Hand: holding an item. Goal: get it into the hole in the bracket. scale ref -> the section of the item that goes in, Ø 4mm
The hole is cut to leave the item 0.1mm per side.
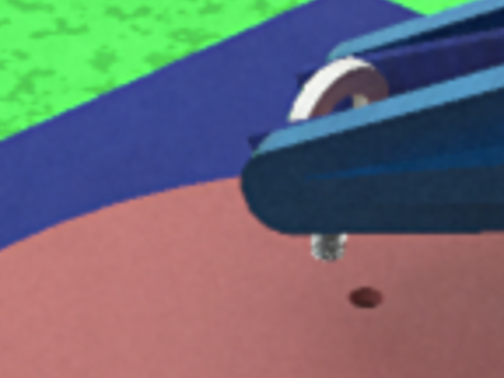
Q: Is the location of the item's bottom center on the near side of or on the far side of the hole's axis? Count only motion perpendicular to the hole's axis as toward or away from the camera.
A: near side
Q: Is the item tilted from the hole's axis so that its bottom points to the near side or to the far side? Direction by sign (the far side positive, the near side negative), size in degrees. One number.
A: 1
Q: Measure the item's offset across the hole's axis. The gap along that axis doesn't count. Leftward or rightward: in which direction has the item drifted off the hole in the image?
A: Leftward
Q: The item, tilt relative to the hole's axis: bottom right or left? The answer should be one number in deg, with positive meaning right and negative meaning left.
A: -3
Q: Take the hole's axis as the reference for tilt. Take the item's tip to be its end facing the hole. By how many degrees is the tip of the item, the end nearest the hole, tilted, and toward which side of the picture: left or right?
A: 3° to the left
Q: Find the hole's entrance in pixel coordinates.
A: (365, 297)
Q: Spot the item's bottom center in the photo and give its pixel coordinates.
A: (327, 252)
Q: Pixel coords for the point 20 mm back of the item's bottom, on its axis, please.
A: (338, 98)
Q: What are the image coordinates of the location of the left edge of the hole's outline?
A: (347, 297)
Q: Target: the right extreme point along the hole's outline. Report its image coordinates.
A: (383, 297)
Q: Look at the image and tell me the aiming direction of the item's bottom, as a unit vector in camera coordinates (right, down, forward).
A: [-0.06, 0.75, 0.66]
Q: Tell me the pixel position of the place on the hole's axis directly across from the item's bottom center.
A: (367, 244)
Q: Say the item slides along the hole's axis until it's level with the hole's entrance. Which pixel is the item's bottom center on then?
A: (327, 305)
